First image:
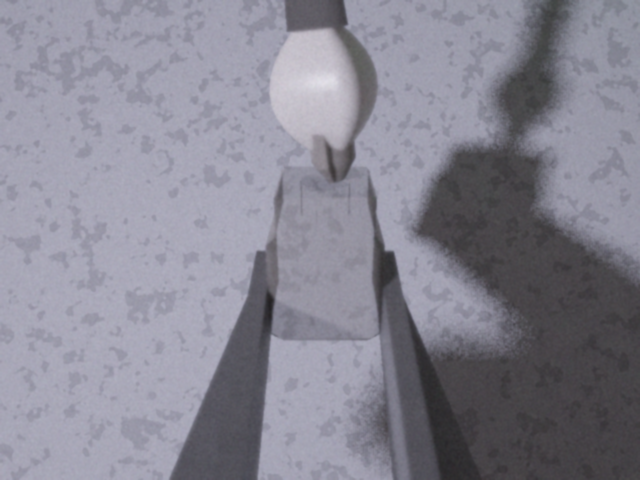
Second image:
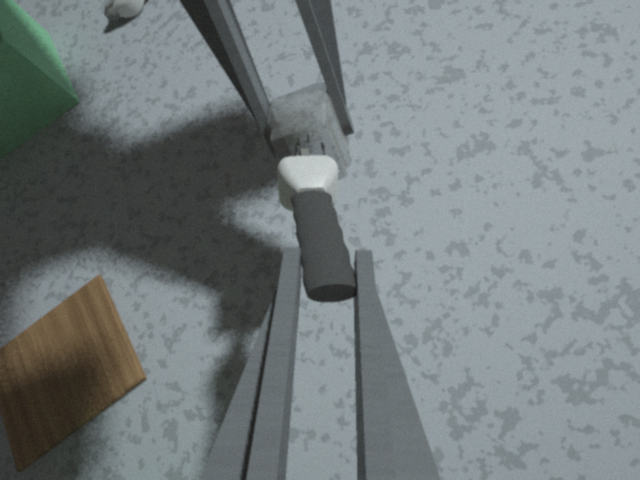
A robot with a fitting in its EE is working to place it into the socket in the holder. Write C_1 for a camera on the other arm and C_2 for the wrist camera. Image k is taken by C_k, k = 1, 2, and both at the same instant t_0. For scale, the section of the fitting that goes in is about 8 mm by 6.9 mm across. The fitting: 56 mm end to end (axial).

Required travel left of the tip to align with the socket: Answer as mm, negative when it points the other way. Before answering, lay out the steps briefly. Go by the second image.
Tip at x=302, y=161, socket at x=309, y=159
Gap along the axis ≈ 0.4 mm
Pushed straight in, it lands at x=302, y=160
Its miss has a component of 6.8 px left
Scale that way ≈ 3.97 px/mm
Offset = 6.8 / 3.97 = 1.7 mm
Answer: -1.7

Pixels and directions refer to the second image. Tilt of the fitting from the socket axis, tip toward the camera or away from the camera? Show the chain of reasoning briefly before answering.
Tip at x=302, y=161
50 mm back along its center line: x=328, y=271
If it were straight, that would be at x=300, y=299
The difference has a component of 25.5 px toward the camera
At about 4.39 px/mm, that's 25.5 / 4.39 = 5.8 mm
Its back end leans asin(5.8 / 50) = 7° that way, so its tip points away from the camera
Answer: away

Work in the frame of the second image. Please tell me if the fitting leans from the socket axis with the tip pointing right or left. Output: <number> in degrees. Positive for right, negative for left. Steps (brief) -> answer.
Tip at x=302, y=161
50 mm back along its center line: x=328, y=271
If it were straight, that would be at x=300, y=299
The difference has a component of 27.2 px right
At about 5.9 px/mm, that's 27.2 / 5.9 = 4.6 mm
Its back end leans asin(4.6 / 50) = 5° that way, so its tip points left
Answer: -5

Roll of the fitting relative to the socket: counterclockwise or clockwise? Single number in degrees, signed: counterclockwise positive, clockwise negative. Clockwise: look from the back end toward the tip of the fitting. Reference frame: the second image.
-22
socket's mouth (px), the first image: x=325, y=180
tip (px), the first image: x=336, y=178
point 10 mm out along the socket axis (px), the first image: x=325, y=115
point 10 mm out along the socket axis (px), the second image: x=309, y=179
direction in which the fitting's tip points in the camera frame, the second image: [-0.12, -0.51, 0.85]
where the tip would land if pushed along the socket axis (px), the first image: x=336, y=181

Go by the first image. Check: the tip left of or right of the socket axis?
right
